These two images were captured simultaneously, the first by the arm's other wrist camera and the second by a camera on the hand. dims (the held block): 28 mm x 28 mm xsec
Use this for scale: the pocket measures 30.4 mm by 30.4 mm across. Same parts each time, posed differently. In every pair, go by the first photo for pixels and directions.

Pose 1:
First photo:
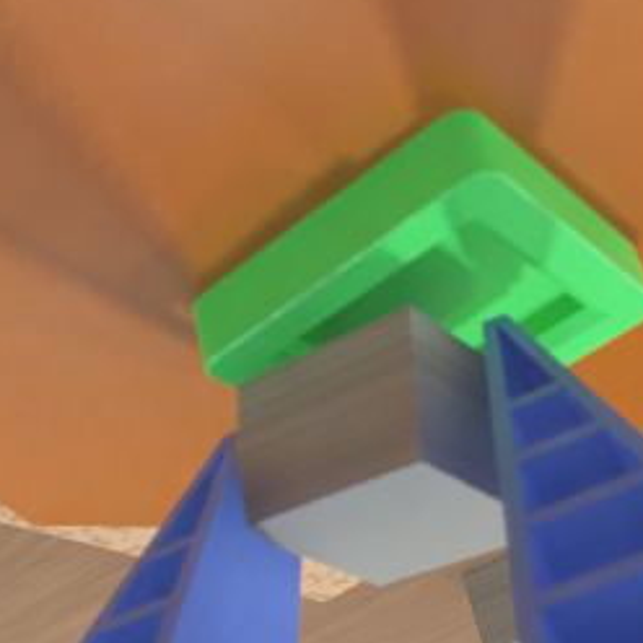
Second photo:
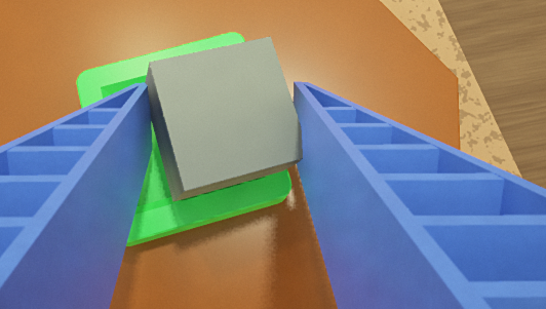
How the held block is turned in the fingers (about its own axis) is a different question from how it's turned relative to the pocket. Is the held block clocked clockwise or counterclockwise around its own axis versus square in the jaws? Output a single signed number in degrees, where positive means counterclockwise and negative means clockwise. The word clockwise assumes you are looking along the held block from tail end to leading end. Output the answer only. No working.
+16
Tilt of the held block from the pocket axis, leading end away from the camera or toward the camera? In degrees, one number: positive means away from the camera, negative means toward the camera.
-1
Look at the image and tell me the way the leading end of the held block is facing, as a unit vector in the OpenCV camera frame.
[-0.04, -0.87, 0.49]

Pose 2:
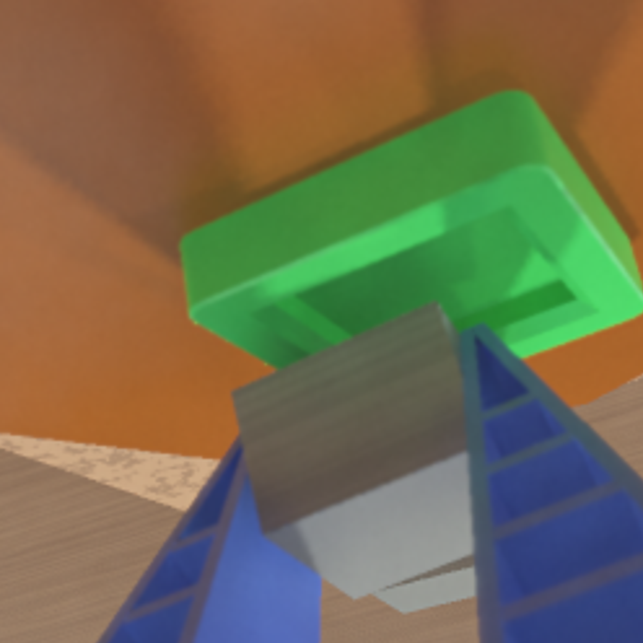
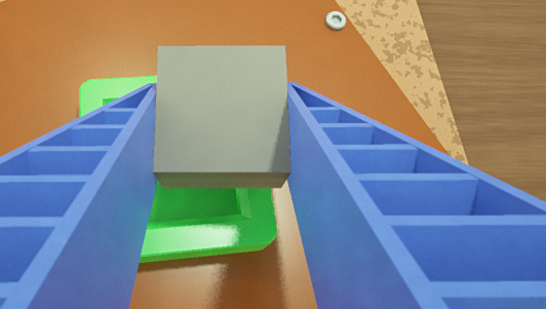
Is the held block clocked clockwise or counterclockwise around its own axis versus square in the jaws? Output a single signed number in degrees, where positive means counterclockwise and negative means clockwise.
0
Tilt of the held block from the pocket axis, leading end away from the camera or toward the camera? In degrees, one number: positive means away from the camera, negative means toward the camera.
+7
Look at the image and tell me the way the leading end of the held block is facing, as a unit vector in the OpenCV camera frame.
[-0.23, -0.82, 0.52]

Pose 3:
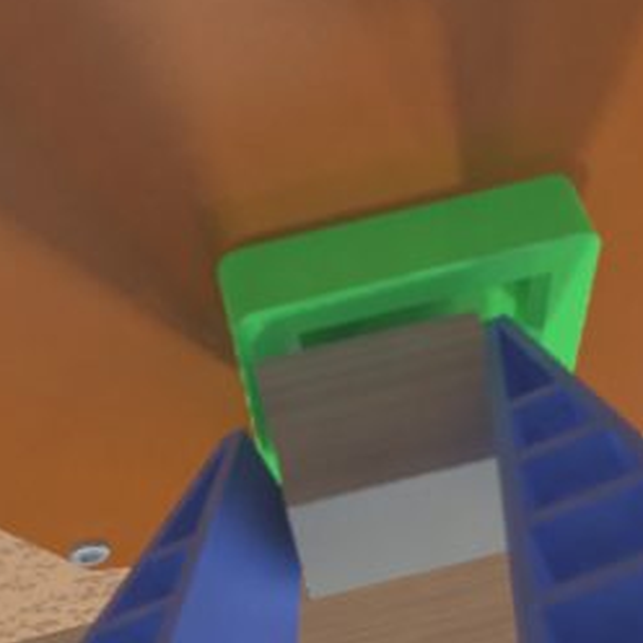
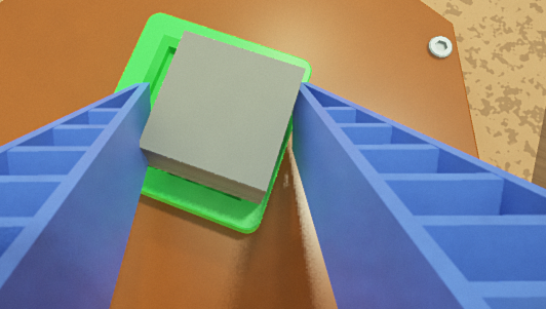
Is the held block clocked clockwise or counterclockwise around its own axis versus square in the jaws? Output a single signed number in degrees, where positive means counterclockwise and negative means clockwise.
-20
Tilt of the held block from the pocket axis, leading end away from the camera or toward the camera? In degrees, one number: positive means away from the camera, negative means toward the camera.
0
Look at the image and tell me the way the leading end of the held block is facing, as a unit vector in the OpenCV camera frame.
[-0.23, -0.82, 0.52]

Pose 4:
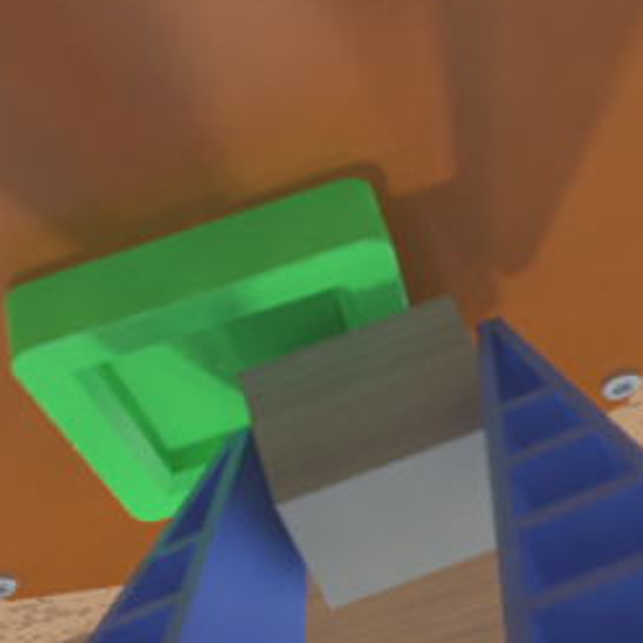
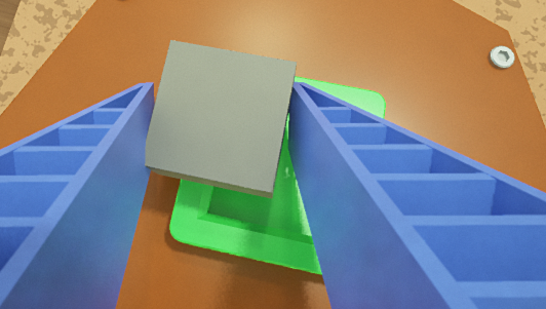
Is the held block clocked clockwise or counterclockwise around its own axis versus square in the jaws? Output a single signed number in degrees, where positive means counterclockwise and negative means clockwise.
-13
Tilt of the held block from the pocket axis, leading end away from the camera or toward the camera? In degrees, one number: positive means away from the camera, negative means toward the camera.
+4
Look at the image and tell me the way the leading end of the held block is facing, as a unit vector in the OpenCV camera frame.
[-0.28, -0.75, 0.60]
